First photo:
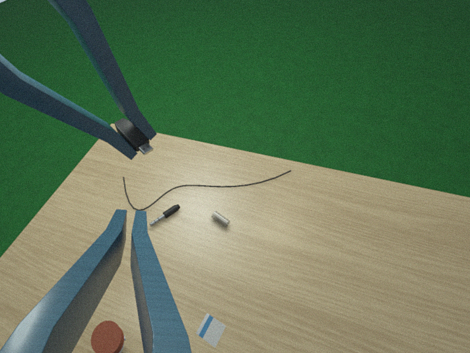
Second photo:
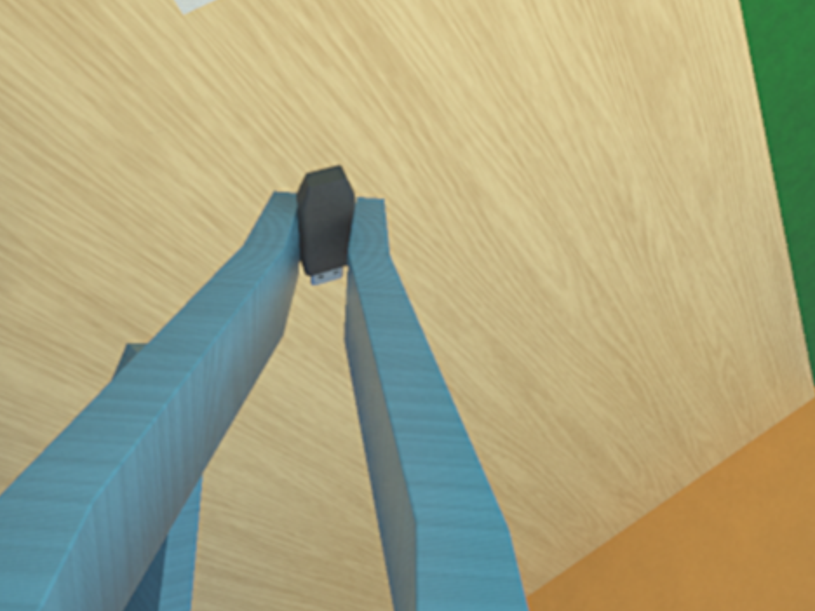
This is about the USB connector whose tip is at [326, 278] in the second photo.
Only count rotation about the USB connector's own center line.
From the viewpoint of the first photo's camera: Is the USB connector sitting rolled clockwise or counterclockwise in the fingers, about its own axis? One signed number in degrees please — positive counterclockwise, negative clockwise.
-24
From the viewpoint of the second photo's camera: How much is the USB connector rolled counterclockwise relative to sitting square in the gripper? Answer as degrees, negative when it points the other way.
+24
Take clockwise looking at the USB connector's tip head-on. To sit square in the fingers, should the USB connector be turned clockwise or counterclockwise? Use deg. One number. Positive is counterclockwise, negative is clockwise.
+24
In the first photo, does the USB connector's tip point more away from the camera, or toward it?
Toward
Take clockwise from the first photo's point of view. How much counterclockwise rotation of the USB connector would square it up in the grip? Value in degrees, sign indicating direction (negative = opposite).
+24
